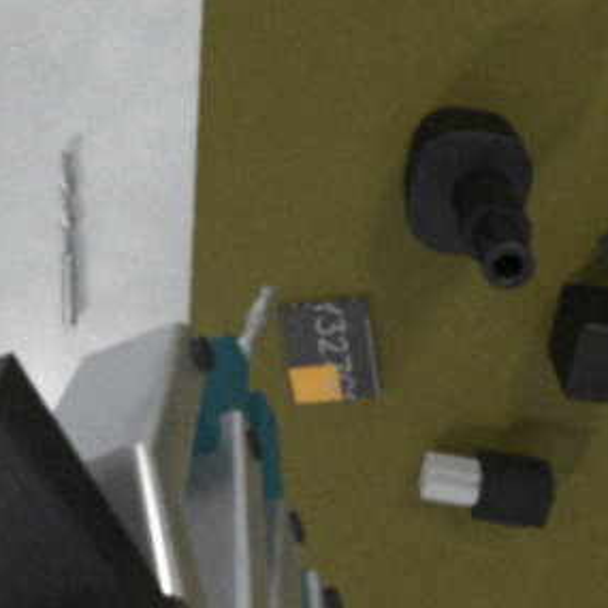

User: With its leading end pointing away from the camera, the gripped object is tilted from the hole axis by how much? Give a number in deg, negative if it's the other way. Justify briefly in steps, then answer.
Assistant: Leading end at (270, 289)
10 mm back along its center line: (258, 320)
If it were straight, that would be at (265, 316)
The difference has a component of 4.2 px farther from the camera
At about 4.72 px/mm, that's 4.2 / 4.72 = 0.9 mm
Its tail end leans asin(0.9 / 10) = 5° that way, so its leading end points closer to the camera
=> -5

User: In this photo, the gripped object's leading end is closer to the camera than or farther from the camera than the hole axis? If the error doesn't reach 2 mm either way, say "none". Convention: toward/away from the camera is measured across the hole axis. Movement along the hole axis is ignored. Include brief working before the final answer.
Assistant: Leading end at (270, 289), hole at (508, 267)
Gap along the axis ≈ 0.5 mm
Pushed straight in, it lands at (271, 288)
Its miss has a component of 6.0 px farther from the camera
Scale that way ≈ 4.63 px/mm
Offset = 6.0 / 4.63 = 1.3 mm
=> none

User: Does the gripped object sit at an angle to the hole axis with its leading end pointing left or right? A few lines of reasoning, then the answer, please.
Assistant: Leading end at (270, 289)
10 mm back along its center line: (258, 320)
If it were straight, that would be at (265, 316)
The difference has a component of 7.9 px left
At about 5.38 px/mm, that's 7.9 / 5.38 = 1.5 mm
Its tail end leans asin(1.5 / 10) = 9° that way, so its leading end points right
=> right
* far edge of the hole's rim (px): (508, 280)
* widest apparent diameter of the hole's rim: 30 px
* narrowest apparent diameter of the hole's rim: 25 px
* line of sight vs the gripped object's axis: 38 degrees
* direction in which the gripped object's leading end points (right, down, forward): [0.25, -0.52, 0.82]
